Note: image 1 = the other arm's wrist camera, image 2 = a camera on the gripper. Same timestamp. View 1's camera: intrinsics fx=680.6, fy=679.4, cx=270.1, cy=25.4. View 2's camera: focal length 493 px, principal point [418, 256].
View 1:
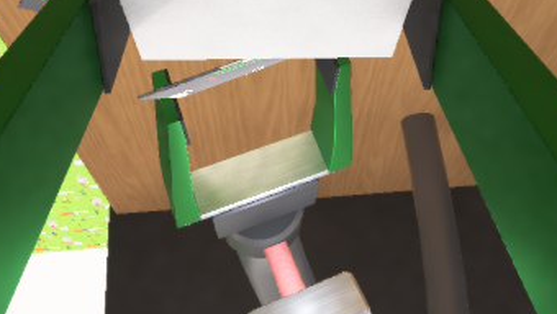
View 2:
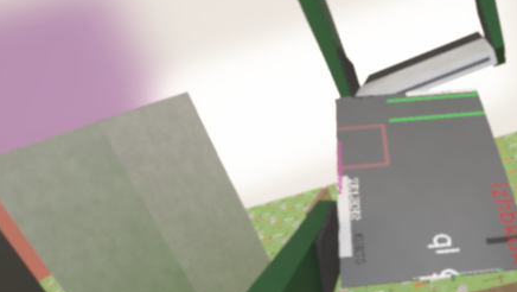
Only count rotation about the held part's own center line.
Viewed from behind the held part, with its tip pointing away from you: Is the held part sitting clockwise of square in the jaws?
yes
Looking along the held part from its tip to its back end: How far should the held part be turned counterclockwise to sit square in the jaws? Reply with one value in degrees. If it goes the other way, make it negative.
-2
